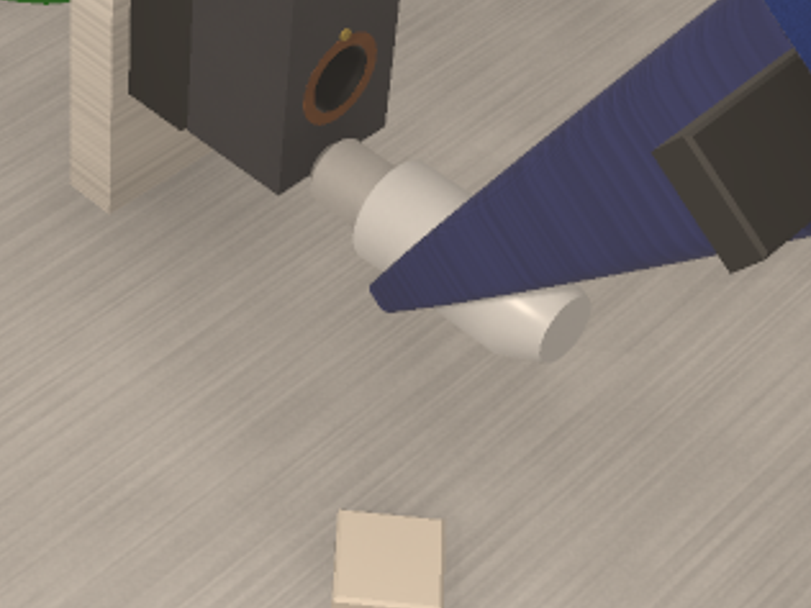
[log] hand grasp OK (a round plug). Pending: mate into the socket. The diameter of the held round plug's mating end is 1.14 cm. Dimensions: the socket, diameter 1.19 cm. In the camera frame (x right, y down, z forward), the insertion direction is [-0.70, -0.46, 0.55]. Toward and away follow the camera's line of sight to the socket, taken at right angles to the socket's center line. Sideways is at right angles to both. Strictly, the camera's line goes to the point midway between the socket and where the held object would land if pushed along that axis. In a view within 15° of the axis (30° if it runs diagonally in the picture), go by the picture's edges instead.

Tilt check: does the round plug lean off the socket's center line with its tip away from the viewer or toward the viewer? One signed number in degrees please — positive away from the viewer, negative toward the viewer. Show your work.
If it were straight, the round plug would be seen about 62° from end-on
It's seen about 59° from end-on
Its rear end leans 62 - 59 = 3° toward the viewer, so its tip points away from the viewer
Answer: 3
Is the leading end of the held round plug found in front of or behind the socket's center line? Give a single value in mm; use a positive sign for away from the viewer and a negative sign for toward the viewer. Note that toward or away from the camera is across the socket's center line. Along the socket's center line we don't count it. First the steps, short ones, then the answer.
Tip at [328, 164], socket at [340, 78]
Gap along the axis ≈ 1.2 mm
Pushed straight in, it lands at [323, 160]
Its miss has a component of 31.7 px away from the viewer
Scale that way ≈ 3.13 px/mm
Offset = 31.7 / 3.13 = 10.1 mm
Answer: 10.1
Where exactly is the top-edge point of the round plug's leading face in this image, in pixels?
[342, 143]
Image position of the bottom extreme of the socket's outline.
[318, 110]
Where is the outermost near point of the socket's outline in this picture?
[324, 67]
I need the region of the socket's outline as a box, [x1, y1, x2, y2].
[313, 44, 366, 112]
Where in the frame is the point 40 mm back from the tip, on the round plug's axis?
[521, 299]
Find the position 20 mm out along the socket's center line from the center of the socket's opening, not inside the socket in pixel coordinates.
[438, 143]
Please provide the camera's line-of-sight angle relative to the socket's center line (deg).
61 deg
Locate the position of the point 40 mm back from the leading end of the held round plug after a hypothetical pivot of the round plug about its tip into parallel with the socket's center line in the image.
[525, 301]
